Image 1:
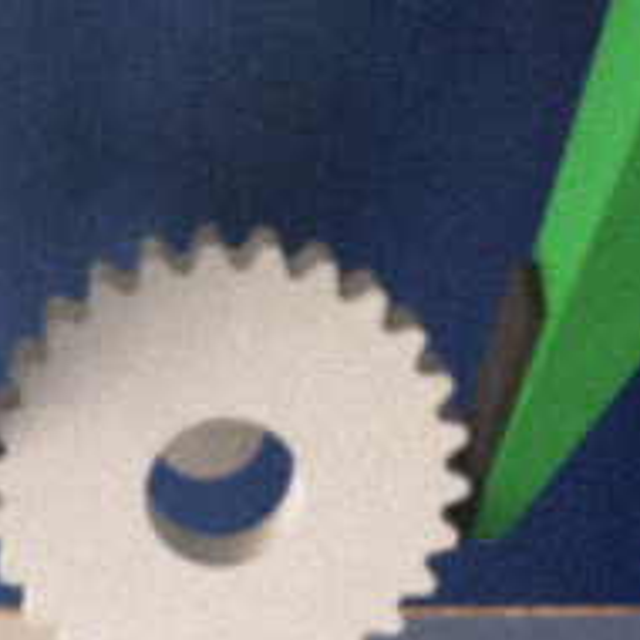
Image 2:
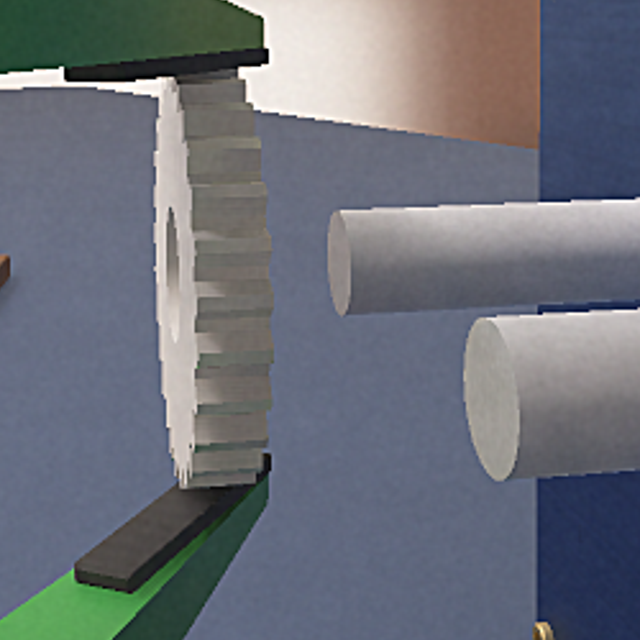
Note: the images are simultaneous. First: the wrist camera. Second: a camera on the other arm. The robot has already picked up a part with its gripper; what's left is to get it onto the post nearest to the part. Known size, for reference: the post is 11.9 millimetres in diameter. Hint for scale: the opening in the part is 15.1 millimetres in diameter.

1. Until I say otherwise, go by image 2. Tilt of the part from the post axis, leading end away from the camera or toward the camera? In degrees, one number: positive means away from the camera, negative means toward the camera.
0
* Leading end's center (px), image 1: [218, 466]
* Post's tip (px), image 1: [208, 424]
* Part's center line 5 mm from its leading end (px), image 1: [221, 485]
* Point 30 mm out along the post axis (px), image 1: [227, 542]
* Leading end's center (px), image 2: [237, 270]
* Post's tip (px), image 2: [338, 263]
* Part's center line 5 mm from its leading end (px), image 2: [193, 273]
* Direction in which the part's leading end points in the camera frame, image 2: [0.99, -0.02, 0.17]
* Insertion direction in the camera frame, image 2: [0.99, -0.02, 0.17]
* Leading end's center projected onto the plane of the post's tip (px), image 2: [338, 266]
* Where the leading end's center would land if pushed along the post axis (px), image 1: [211, 424]
